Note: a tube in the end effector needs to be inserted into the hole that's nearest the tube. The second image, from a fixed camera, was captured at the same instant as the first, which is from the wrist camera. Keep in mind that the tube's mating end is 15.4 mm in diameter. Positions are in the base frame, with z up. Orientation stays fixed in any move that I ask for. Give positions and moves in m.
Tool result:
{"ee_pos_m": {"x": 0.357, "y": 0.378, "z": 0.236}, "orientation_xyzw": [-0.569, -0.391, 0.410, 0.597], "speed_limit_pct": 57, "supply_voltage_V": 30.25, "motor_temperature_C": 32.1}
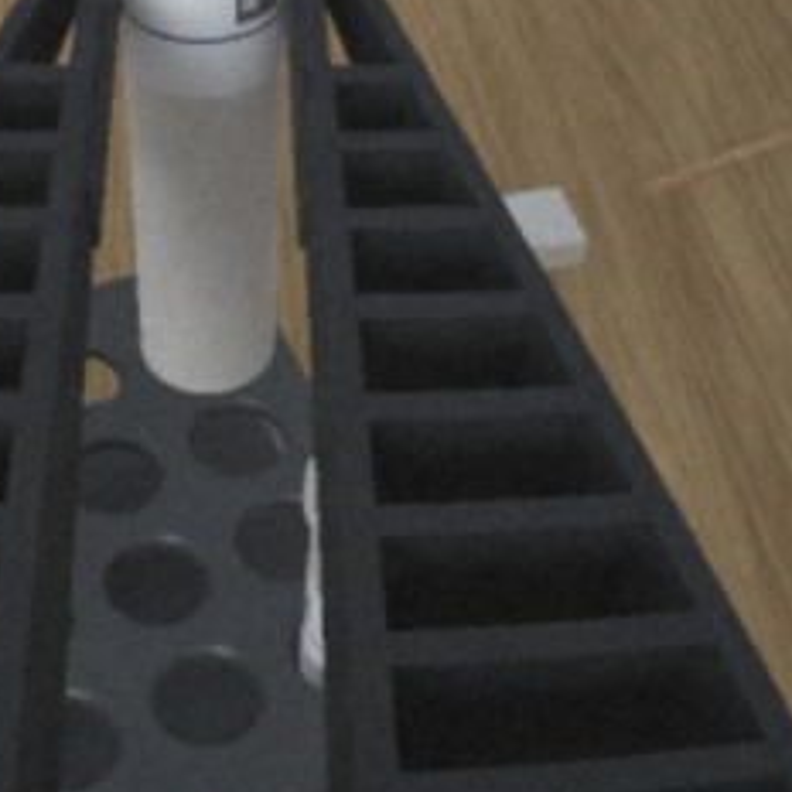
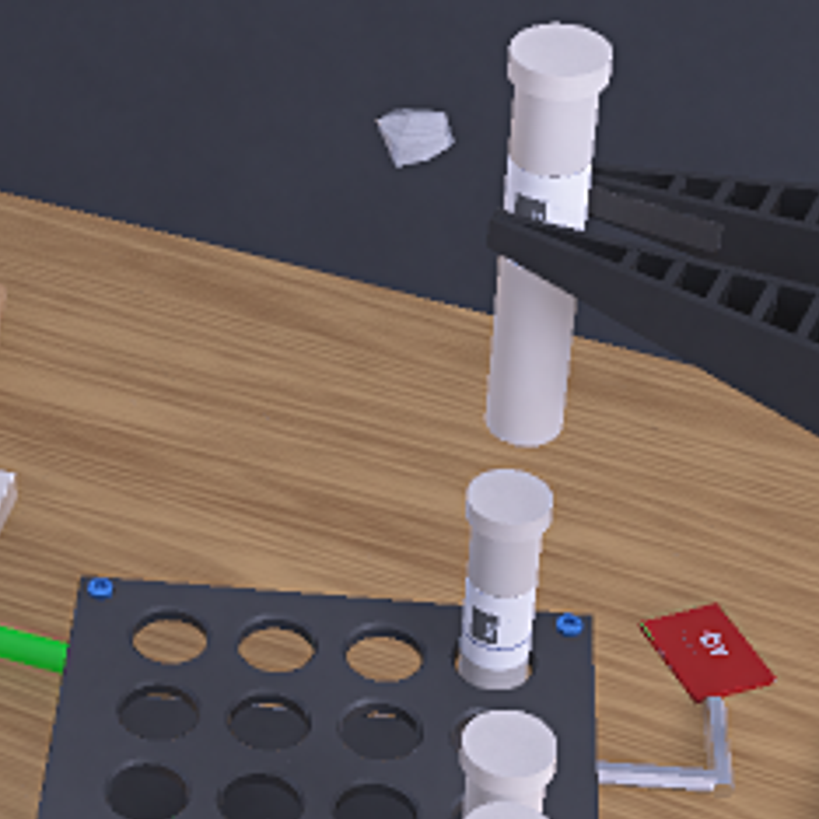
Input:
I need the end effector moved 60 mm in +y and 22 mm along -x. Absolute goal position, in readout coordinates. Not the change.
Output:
{"x": 0.335, "y": 0.438, "z": 0.236}
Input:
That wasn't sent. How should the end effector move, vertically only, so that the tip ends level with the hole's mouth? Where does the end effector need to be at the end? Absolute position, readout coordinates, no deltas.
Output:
{"x": 0.357, "y": 0.378, "z": 0.146}
